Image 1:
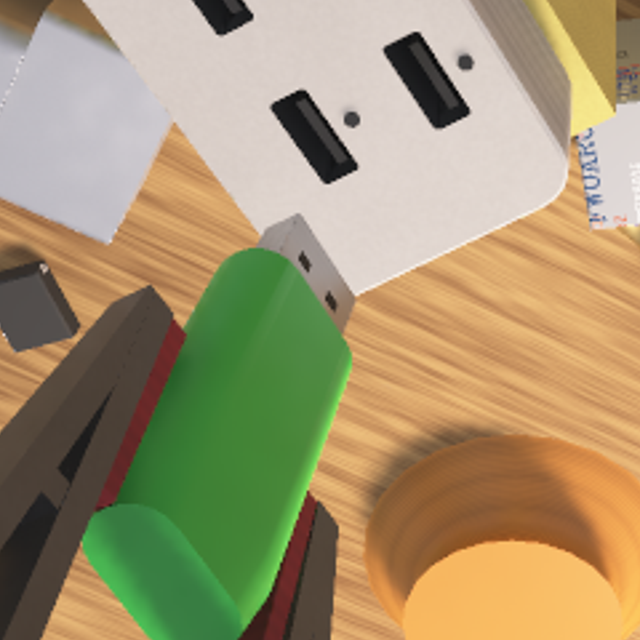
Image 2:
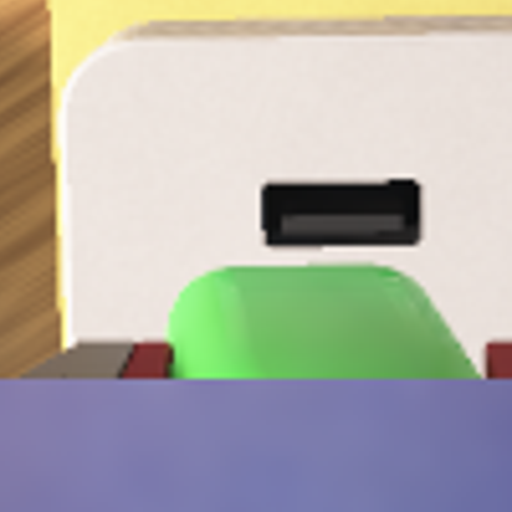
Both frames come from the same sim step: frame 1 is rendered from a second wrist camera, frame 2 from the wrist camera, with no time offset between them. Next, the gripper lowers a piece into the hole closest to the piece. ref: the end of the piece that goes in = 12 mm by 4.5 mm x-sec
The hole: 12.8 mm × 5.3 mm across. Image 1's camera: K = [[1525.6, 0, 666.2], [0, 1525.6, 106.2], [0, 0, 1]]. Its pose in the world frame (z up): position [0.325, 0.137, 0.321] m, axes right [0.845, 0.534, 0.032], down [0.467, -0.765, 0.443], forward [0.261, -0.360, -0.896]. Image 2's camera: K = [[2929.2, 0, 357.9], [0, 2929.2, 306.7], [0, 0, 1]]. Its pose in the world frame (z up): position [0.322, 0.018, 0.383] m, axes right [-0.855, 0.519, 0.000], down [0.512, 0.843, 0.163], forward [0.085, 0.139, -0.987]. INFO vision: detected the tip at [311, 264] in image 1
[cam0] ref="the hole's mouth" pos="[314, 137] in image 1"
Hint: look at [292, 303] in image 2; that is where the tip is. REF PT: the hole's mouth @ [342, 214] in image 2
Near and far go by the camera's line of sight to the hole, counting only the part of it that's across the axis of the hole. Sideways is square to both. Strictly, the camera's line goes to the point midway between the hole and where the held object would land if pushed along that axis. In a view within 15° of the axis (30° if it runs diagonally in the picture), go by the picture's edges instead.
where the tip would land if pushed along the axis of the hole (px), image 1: [349, 149]
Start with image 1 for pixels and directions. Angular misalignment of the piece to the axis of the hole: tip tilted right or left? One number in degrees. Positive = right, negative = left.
4
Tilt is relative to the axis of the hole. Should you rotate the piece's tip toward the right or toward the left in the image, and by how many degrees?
Toward the left, 4°
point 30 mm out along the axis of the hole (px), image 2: [339, 270]
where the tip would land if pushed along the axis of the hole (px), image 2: [299, 249]
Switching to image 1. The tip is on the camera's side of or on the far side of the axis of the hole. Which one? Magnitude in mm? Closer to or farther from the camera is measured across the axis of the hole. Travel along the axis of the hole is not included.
far side, 0.1 mm
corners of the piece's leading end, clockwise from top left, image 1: [264, 228], [300, 211], [358, 299], [323, 315]
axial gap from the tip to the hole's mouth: 26.5 mm
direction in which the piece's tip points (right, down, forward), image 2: [-0.08, -0.16, 0.98]
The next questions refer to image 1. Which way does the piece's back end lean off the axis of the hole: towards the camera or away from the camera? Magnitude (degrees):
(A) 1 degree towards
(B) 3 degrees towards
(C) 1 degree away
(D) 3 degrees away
B
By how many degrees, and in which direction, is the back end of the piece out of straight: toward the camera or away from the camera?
3°, toward the camera
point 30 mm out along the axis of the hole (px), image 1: [265, 268]
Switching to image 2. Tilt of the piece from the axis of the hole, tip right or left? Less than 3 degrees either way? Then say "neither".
left
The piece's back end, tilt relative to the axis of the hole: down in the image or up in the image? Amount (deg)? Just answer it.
0 degrees
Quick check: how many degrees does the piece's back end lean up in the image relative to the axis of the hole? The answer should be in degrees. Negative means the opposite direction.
0
